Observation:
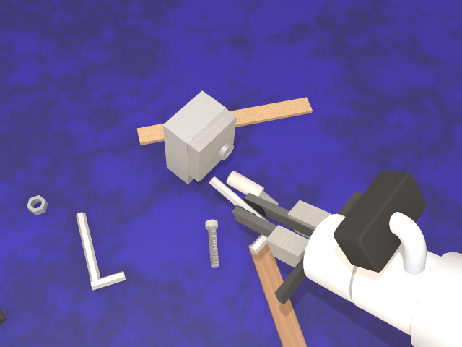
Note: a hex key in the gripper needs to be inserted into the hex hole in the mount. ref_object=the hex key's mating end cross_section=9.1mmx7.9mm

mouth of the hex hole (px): [228, 152]
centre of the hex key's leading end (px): [212, 179]
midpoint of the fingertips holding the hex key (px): [241, 206]
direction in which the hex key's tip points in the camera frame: [-0.74, -0.61, 0.29]
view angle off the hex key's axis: 72°
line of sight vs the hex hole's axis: 73°
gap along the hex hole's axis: 12.0 mm
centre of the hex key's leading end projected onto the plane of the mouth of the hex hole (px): [202, 172]
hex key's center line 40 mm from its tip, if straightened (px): [245, 205]
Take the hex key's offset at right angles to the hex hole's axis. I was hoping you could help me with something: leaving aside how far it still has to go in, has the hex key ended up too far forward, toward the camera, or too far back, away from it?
forward
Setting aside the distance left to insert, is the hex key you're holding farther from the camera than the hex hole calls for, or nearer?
Nearer
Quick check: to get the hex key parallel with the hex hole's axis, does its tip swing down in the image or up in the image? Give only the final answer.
down
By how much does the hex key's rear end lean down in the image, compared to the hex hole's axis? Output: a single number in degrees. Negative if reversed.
2
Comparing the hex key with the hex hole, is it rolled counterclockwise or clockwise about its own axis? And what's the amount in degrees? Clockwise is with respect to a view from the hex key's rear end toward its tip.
Hard to tell from this view: somewhere between 34° clockwise and 15° counterclockwise. I'd look again from closer, or from another side.
